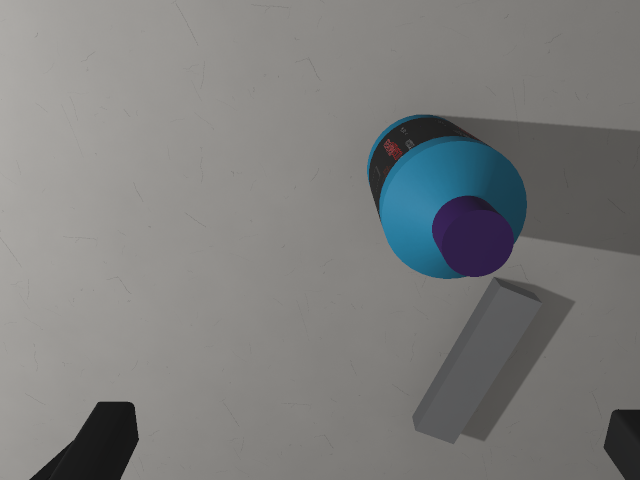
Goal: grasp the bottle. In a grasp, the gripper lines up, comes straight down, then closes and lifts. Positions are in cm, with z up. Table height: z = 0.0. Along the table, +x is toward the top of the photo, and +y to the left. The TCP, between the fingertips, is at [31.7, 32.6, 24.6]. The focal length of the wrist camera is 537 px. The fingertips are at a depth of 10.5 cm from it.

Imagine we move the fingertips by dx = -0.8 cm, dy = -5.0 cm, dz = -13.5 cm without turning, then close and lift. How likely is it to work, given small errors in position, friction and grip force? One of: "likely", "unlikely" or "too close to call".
likely

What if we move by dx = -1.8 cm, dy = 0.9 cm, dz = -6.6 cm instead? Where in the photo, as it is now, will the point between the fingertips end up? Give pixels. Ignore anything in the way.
[325, 336]

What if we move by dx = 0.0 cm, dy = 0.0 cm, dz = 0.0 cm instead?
[371, 427]

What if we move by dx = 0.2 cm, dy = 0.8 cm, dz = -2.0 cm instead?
[329, 360]

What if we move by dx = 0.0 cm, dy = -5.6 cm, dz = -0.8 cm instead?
[634, 401]

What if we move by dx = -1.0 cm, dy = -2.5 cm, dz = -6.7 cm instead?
[432, 312]

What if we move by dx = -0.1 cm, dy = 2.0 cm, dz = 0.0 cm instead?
[267, 429]
